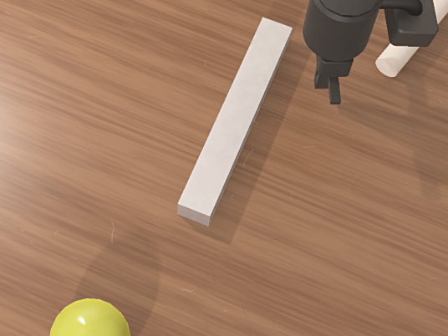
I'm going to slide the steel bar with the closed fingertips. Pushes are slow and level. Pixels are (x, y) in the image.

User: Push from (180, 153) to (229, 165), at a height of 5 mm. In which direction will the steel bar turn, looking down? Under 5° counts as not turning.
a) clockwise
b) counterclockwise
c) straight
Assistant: b
